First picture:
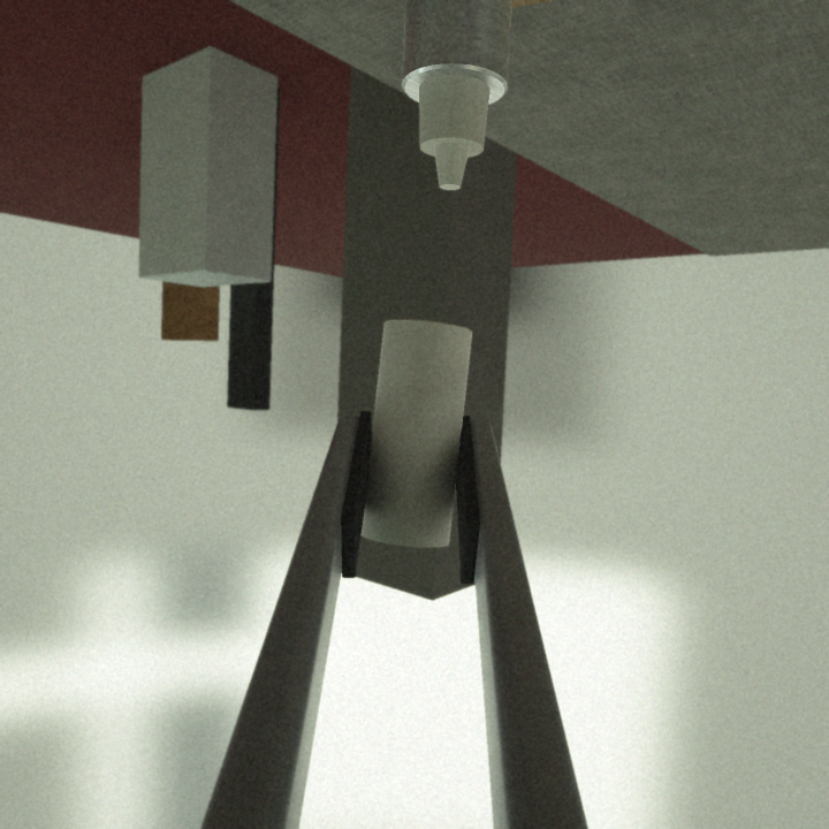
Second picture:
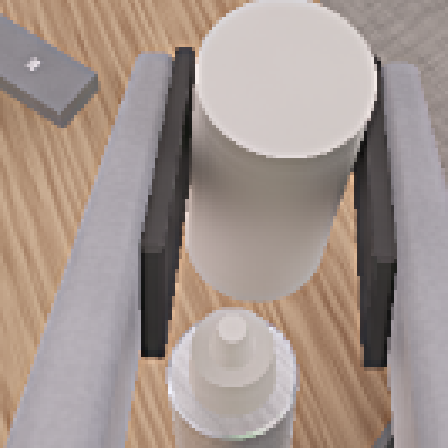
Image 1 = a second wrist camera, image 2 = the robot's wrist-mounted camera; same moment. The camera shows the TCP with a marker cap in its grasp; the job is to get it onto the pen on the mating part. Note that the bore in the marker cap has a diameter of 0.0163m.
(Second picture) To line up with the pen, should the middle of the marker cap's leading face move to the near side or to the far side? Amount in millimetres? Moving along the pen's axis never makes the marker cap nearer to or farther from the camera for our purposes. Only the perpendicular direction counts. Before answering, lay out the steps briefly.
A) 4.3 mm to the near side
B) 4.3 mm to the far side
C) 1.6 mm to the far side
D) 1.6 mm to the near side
The second picture: leading end at [255, 235], pen at [232, 328]
The first picture: leading end at [428, 327], pen at [449, 187]
Let g be the gap along the axis, d the offset away from the second picture's camera, and s the offset to the right in the second picture
s ≈ 3.3 mm
In the second picture it looks 12.4 mm out along the axis: 0.37 g + 0.93 d - 0.02 s = 12.4
In the first picture it looks 29.1 mm out along the axis: 0.97 g + 0.26 d = 29.1
Solving: g = 29.6 mm, d = 1.6 mm
So: D

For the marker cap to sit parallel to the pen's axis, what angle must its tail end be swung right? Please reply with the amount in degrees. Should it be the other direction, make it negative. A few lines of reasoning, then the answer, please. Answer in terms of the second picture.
Leading end at [255, 235]
30 mm back along its center line: [273, 141]
If it were straight, that would be at [257, 123]
The difference has a component of 15.9 px right
At about 8.53 px/mm, that's 15.9 / 8.53 = 1.9 mm
Its tail end leans asin(1.9 / 30) = 4° that way, so its leading end points left
So: -4

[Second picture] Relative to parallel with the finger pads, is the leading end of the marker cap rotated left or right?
left

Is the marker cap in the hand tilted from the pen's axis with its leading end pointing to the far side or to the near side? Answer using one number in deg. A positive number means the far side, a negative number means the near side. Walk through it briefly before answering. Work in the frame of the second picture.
Leading end at [255, 235]
30 mm back along its center line: [273, 141]
If it were straight, that would be at [257, 123]
The difference has a component of 17.2 px to the near side
At about 7.39 px/mm, that's 17.2 / 7.39 = 2.3 mm
Its tail end leans asin(2.3 / 30) = 4° that way, so its leading end points to the far side
So: 4
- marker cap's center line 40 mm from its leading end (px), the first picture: [408, 509]
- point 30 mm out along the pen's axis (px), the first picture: [443, 328]
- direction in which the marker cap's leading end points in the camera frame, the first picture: [0.11, -0.99, 0.01]
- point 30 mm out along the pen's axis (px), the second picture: [231, 244]
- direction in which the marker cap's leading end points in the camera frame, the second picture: [-0.09, 0.49, 0.87]
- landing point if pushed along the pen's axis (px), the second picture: [253, 317]
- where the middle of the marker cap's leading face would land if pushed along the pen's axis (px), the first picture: [434, 188]
